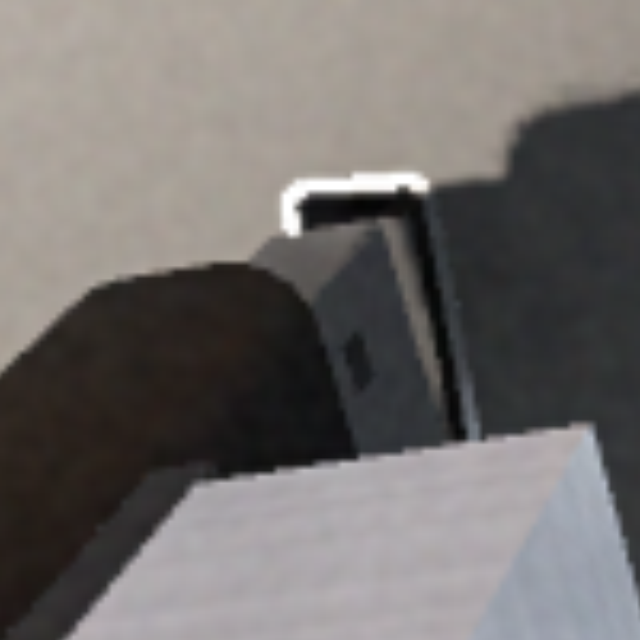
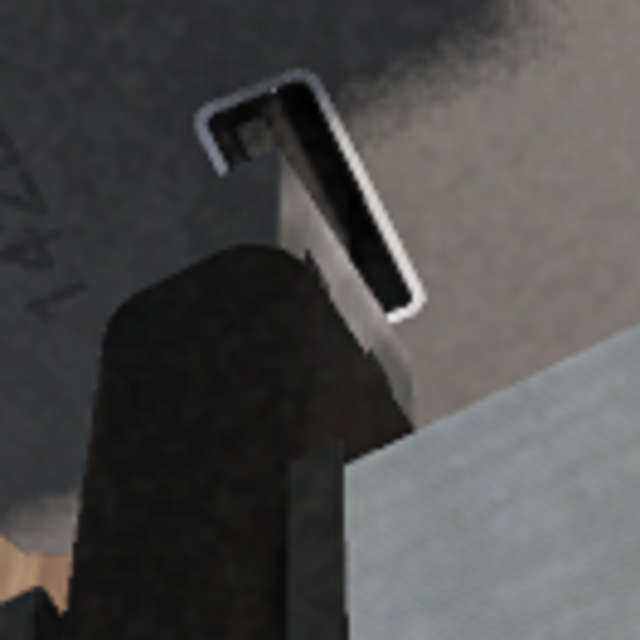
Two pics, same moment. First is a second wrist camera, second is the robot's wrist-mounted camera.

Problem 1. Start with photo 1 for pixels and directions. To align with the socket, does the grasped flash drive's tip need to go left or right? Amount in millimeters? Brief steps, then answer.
Tip at (368,373), socket at (386,341)
Gap along the axis ≈ 4.0 mm
Pushed straight in, it lands at (401,331)
Its miss has a component of 15.7 px right
Scale that way ≈ 25.41 px/mm
Offset = 15.7 / 25.41 = 0.6 mm
=> Left, 0.6 mm
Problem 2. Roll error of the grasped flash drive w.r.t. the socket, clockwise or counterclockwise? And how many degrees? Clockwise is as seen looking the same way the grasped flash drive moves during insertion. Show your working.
Across its tip, its midline runs from (324,225) to (411,517)
Matched to the socket, that would run from (339,223) to (397,518)
So it's rolled about 5° counterclockwise
=> Counterclockwise, 5°
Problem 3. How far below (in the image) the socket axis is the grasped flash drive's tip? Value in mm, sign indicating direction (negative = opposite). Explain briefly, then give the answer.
Tip at (368,373), socket at (386,341)
Gap along the axis ≈ 4.0 mm
Pushed straight in, it lands at (401,331)
Its miss has a component of 10.8 px up in the image
Scale that way ≈ 23.95 px/mm
Offset = 10.8 / 23.95 = 0.5 mm
=> -0.5
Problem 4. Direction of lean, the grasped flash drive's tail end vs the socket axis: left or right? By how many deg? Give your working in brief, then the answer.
Tip at (368,373)
10 mm back along its center line: (276,493)
If it were straight, that would be at (277,493)
The difference has a component of 1.0 px left
At about 28.81 px/mm, that's 1.0 / 28.81 = 0.0 mm
Its tail end leans asin(0.0 / 10) = 0° that way
=> 0°
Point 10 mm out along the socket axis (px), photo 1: (300,453)
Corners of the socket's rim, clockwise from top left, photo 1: (292,194), (421,184), (477,484), (352,492)
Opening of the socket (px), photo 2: (311,210)
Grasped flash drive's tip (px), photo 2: (301,273)
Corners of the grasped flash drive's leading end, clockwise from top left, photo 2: (187,189), (277,142), (412,355), (323,399)
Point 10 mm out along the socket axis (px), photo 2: (311,342)
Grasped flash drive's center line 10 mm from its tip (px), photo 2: (301,417)
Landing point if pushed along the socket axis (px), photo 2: (301,223)
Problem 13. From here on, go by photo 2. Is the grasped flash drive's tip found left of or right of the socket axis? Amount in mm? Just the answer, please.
Left, 0.4 mm
